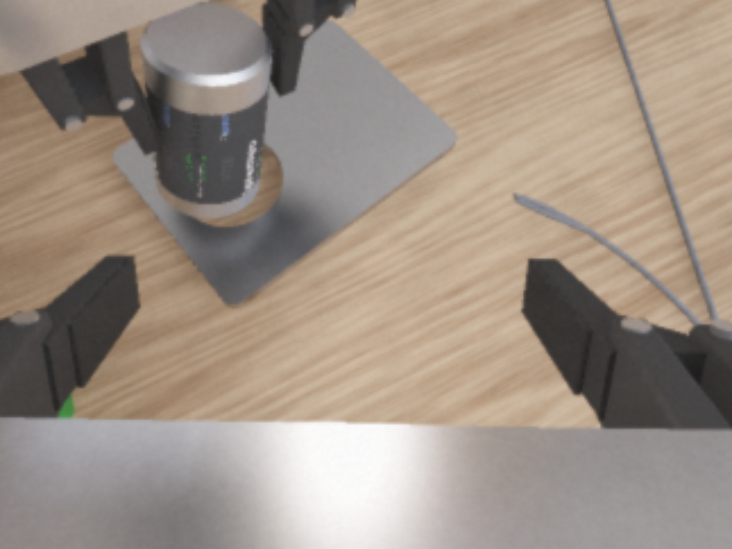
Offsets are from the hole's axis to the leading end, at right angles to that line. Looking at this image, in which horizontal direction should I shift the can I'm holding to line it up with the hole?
To the right.

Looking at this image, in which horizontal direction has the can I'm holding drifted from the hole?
To the left.

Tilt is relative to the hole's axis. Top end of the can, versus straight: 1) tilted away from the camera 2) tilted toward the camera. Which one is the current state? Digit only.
1

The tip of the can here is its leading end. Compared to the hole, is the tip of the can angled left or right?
Left.

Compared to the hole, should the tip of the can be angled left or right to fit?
Right.

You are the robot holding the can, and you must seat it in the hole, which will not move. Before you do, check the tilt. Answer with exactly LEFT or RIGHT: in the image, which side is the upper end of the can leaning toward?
RIGHT

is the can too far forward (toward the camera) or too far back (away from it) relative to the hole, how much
too far forward, 4.3 mm
